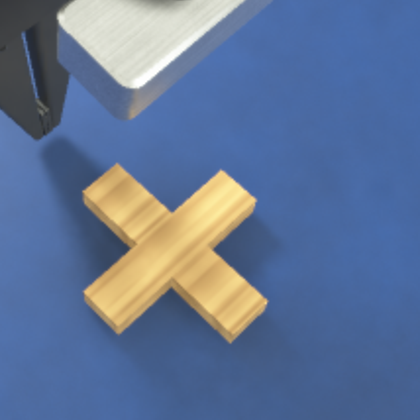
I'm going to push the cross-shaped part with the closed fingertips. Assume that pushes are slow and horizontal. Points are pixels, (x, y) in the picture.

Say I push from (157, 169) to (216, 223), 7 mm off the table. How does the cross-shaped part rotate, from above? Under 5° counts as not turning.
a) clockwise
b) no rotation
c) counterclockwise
a
